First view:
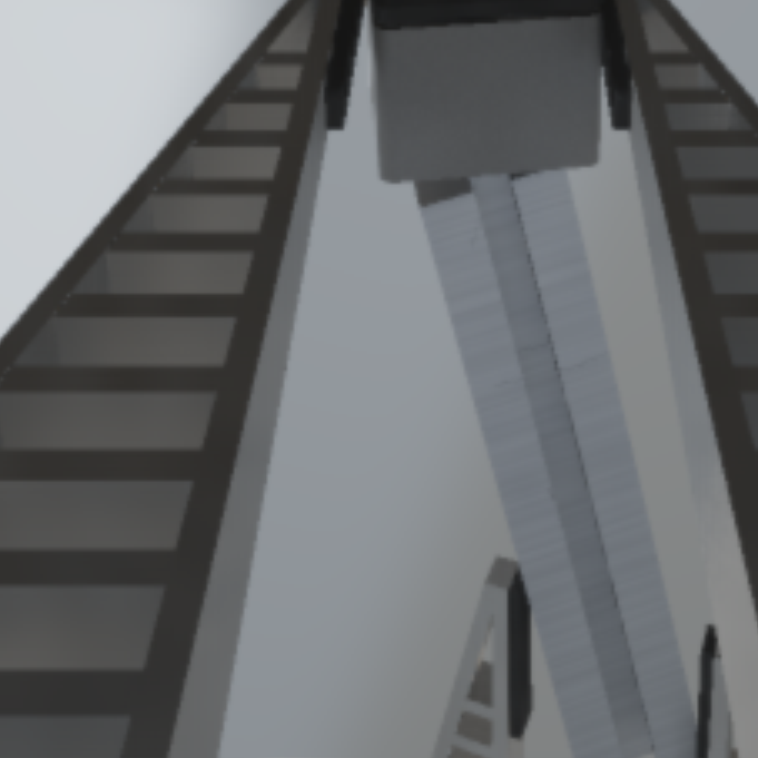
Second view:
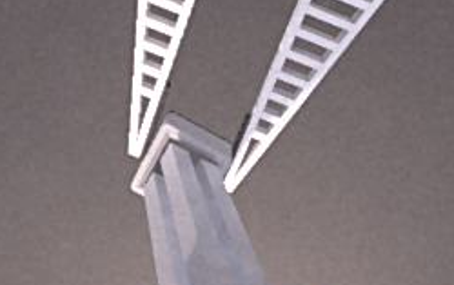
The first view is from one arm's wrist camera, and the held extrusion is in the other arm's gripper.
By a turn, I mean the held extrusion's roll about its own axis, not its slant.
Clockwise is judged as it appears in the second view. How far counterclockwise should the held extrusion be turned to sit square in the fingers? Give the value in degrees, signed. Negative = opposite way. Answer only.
31.9
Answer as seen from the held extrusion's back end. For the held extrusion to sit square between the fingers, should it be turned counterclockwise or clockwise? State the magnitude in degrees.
31.9° counterclockwise
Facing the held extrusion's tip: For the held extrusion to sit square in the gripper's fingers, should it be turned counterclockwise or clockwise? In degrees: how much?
31.9° clockwise
